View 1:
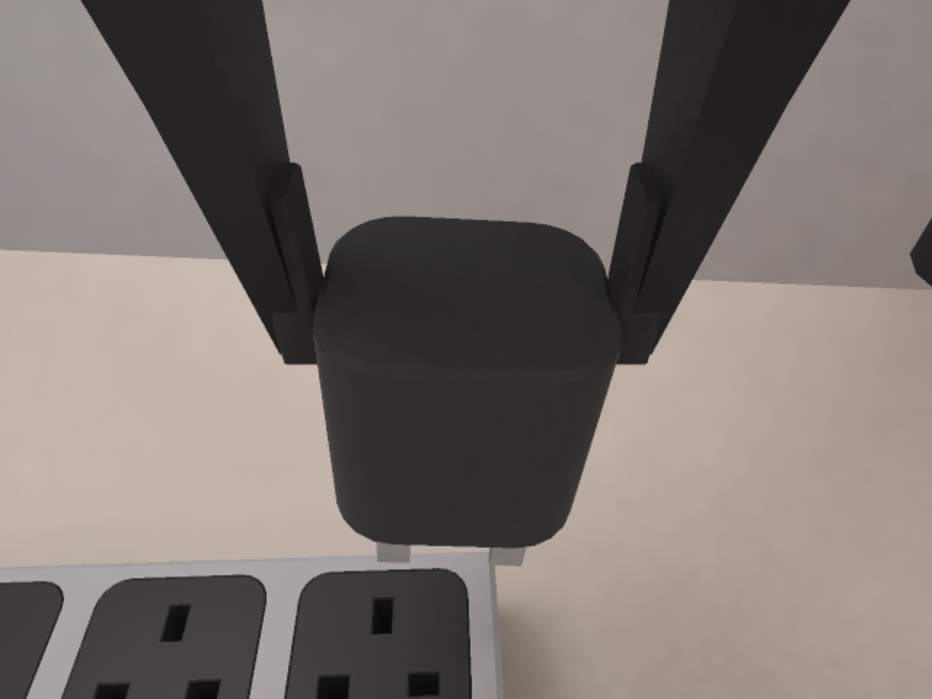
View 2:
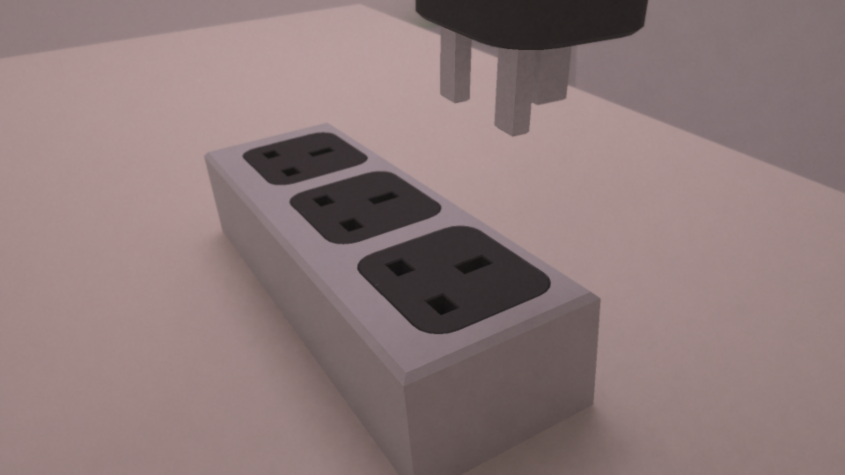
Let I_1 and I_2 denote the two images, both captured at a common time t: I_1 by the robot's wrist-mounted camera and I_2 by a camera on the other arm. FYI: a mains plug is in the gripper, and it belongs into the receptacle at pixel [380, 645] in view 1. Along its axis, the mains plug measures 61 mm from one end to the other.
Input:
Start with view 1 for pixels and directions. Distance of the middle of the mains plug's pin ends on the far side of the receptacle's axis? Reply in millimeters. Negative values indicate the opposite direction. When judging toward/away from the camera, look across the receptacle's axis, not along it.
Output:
5.6

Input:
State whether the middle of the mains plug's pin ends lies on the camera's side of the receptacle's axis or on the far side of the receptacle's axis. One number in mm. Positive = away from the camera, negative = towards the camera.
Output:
5.6

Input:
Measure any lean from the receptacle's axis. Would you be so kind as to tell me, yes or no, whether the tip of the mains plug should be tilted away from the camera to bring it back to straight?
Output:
Yes

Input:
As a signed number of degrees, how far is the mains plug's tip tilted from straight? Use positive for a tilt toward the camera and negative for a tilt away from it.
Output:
+2°

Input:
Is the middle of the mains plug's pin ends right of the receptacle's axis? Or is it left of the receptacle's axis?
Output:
right

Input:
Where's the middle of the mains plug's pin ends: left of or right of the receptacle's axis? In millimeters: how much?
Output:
19.8 mm right

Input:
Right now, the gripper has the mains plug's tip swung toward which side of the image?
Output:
Left

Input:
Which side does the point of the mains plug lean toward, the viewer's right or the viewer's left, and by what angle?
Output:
The viewer's left, 4°
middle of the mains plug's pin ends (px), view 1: (450, 514)
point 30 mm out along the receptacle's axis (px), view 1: (368, 595)
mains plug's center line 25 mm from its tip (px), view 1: (456, 439)
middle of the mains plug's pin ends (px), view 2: (518, 106)
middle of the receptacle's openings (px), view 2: (450, 272)
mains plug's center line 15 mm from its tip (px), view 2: (523, 36)
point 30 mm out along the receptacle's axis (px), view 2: (443, 170)
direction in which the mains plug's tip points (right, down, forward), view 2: [0.00, 0.86, 0.51]
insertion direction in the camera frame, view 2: [0.07, 0.87, 0.48]
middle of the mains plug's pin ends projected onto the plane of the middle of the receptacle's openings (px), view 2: (518, 293)
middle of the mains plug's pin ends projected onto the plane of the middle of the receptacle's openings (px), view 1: (453, 608)

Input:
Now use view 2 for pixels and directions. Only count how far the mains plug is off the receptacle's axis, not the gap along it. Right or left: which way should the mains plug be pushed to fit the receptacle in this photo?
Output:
It should be pushed to the left.

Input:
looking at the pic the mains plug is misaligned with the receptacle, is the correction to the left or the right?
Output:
to the left

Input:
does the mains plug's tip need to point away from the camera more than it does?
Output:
no

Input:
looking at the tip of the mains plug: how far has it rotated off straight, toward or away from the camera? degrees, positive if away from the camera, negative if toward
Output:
+2°

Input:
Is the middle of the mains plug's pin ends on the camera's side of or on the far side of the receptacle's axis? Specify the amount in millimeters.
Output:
10.7 mm to the camera's side

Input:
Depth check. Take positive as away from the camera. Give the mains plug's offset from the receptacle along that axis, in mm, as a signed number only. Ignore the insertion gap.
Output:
-10.7
